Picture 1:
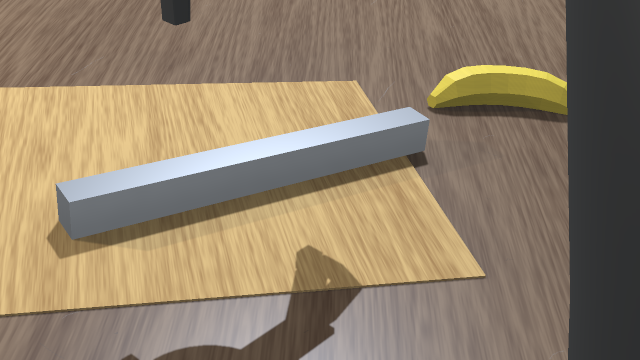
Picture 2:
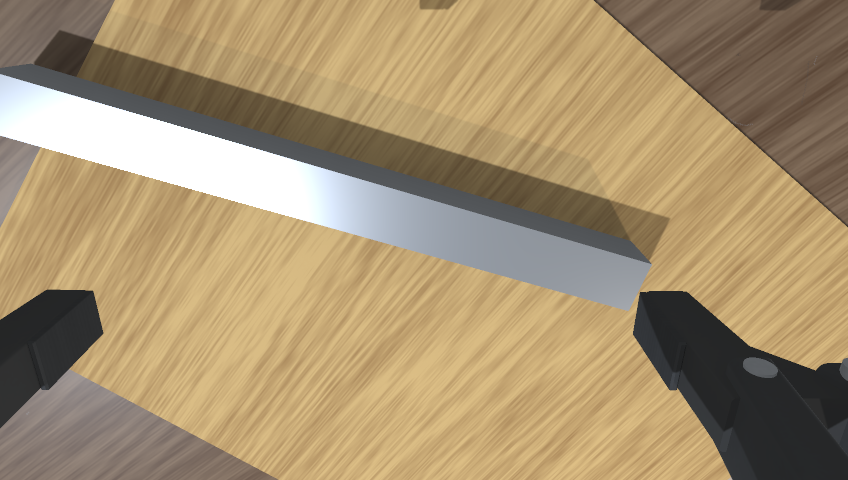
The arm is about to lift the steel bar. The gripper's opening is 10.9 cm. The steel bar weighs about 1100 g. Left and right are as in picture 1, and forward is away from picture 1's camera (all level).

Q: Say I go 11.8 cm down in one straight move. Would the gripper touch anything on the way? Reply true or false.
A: true
